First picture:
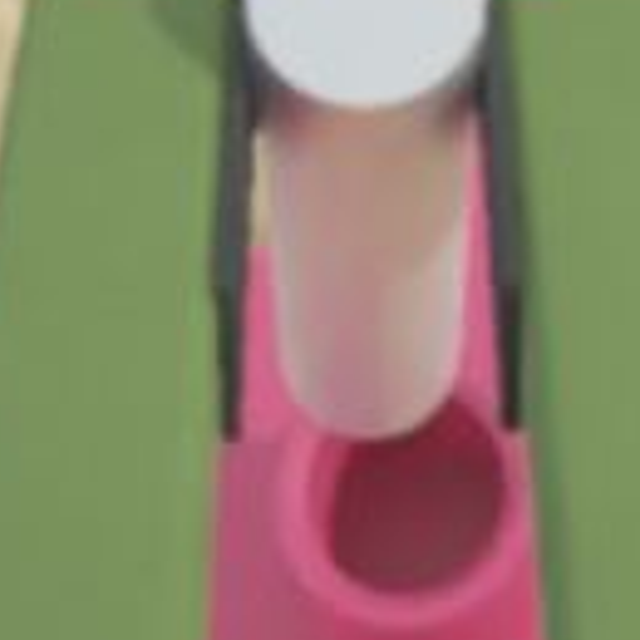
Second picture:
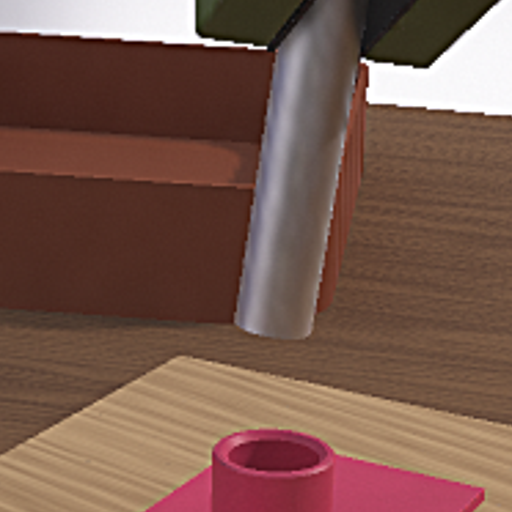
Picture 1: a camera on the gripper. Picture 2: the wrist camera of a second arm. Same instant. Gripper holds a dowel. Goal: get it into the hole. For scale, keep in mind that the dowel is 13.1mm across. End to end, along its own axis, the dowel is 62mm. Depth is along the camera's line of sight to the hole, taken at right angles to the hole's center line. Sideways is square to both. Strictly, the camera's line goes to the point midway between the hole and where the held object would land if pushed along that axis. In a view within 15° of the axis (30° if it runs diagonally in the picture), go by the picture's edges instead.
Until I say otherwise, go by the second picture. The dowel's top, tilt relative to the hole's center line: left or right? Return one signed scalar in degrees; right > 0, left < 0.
7
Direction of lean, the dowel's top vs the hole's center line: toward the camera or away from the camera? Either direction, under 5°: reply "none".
none
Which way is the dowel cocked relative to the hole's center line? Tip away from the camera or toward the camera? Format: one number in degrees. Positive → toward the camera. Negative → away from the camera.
2
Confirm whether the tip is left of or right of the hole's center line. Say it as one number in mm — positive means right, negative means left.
-1.1
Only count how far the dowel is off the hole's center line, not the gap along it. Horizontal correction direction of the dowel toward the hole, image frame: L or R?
R
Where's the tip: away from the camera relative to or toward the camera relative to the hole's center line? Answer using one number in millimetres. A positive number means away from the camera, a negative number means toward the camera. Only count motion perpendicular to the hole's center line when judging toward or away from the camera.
4.2
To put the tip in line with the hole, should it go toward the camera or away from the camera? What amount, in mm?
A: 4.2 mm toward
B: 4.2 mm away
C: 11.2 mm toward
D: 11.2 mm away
A
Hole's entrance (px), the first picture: (403, 484)
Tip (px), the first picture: (370, 345)
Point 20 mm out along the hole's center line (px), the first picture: (371, 410)
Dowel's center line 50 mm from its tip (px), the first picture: (366, 77)
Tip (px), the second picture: (272, 326)
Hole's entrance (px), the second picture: (274, 451)
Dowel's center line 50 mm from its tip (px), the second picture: (322, 24)
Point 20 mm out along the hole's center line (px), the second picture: (278, 341)
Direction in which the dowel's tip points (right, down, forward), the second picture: [-0.17, 0.90, 0.40]
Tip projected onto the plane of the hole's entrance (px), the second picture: (268, 441)
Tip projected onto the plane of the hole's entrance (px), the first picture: (403, 427)
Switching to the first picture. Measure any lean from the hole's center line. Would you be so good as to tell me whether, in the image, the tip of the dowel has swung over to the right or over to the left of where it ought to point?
It has swung 7° over to the left.
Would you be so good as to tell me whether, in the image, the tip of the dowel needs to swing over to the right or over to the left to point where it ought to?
It needs to swing 7° over to the right.
